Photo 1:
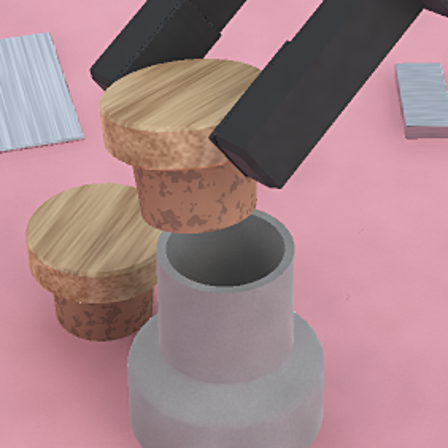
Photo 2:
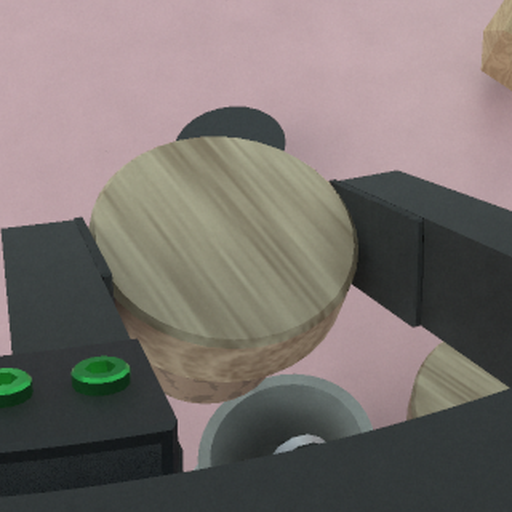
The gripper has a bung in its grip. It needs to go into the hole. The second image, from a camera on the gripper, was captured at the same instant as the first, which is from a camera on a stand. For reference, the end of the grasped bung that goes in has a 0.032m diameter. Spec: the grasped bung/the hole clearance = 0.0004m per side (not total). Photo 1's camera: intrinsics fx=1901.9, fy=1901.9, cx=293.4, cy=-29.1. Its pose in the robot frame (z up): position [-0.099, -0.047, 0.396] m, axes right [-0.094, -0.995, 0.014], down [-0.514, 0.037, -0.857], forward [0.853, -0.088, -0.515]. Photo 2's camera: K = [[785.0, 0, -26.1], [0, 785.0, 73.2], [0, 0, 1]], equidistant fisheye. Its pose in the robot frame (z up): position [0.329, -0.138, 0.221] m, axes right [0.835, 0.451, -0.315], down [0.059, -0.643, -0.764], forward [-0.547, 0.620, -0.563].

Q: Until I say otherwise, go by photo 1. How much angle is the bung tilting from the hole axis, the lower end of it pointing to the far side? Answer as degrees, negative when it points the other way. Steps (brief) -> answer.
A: Lower end at (199, 206)
30 mm back along its center line: (187, 100)
If it were straight, that would be at (197, 111)
The difference has a component of 14.0 px to the far side
At about 2.28 px/mm, that's 14.0 / 2.28 = 6.1 mm
Its tail end leans asin(6.1 / 30) = 12° that way, so its lower end points to the near side
So: -12

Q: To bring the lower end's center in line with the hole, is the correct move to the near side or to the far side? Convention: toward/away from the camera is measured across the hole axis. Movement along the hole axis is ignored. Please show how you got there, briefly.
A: Photo 1: lower end at (199, 206), hole at (225, 247)
Photo 2: lower end at (203, 335), hole at (286, 451)
Let g be the gap along the axis, d the offset away from photo 1's camera, and s the offset to the right in photo 1
s ≈ -6.9 mm
In photo 1 it looks 10.6 mm out along the axis: 0.77 g + 0.63 d + 0.01 s = 10.6
In photo 2 it looks -15.9 mm across the axis (right is positive): 0.95 d - 0.32 s = -15.9
Solving: g = 29.5 mm, d = -19.1 mm
So: Far side

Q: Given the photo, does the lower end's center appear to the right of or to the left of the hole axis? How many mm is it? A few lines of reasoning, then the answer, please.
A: Lower end at (199, 206), hole at (225, 247)
Gap along the axis ≈ 29.3 mm
Pushed straight in, it lands at (200, 293)
Its miss has a component of 25.4 px left
Scale that way ≈ 3.69 px/mm
Offset = 25.4 / 3.69 = 6.9 mm
So: 6.9 mm left

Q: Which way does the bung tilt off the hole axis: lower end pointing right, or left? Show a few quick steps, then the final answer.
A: Lower end at (199, 206)
30 mm back along its center line: (187, 100)
If it were straight, that would be at (197, 111)
The difference has a component of 10.3 px left
At about 3.97 px/mm, that's 10.3 / 3.97 = 2.6 mm
Its tail end leans asin(2.6 / 30) = 5° that way, so its lower end points right
So: Right
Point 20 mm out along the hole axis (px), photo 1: (225, 189)
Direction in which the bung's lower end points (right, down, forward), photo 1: [0.08, 0.94, 0.33]
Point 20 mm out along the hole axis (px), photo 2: (286, 410)
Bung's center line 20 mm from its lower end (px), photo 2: (217, 273)
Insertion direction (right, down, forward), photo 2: [0.31, 0.76, 0.56]
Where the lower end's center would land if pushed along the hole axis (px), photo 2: (215, 403)
